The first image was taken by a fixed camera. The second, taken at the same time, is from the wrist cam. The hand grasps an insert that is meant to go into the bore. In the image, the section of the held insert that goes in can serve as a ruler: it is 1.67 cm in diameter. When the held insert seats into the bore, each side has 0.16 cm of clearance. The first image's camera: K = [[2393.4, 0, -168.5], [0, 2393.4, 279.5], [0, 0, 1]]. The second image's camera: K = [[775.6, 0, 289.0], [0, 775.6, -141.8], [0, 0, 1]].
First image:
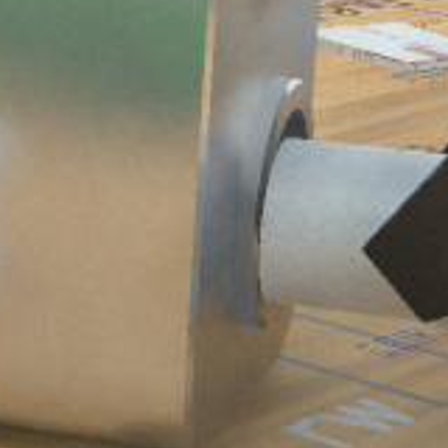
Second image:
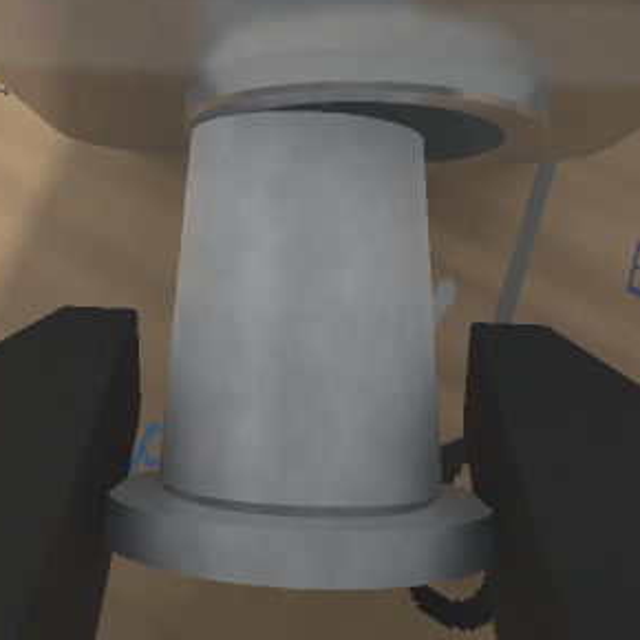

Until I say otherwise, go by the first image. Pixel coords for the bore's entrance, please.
(286, 205)
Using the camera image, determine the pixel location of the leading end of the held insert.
(278, 220)
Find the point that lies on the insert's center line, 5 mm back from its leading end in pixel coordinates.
(328, 225)
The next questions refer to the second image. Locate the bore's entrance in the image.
(363, 138)
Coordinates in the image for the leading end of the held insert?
(306, 140)
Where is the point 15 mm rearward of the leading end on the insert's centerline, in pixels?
(301, 389)
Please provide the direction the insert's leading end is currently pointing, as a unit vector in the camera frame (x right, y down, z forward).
[0.03, -0.85, 0.53]
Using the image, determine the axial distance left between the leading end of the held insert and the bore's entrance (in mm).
0
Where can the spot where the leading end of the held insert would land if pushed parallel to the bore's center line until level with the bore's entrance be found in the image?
(307, 138)
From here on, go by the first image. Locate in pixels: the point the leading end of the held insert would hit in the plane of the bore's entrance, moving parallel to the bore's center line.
(277, 219)
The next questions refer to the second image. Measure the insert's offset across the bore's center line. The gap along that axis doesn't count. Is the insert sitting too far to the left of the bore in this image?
Yes
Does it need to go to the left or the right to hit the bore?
right
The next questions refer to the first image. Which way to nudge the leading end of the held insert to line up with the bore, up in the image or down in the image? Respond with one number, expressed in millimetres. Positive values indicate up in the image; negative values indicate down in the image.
2
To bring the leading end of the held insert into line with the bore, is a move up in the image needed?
yes
